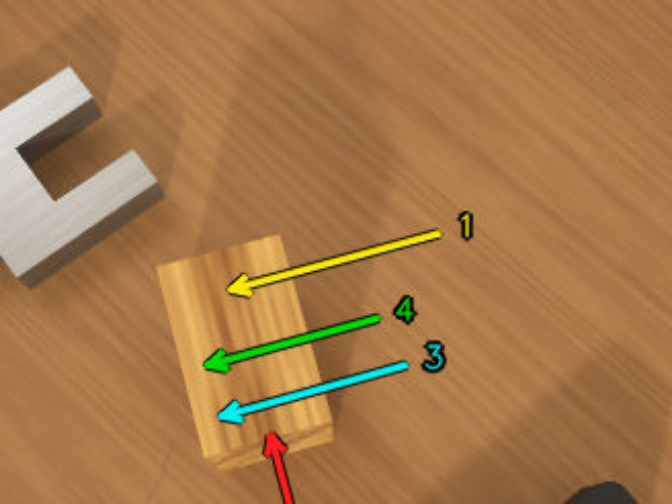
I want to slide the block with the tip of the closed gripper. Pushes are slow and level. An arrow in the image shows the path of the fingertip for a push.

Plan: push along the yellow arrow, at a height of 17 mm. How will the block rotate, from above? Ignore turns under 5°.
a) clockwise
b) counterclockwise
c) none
b
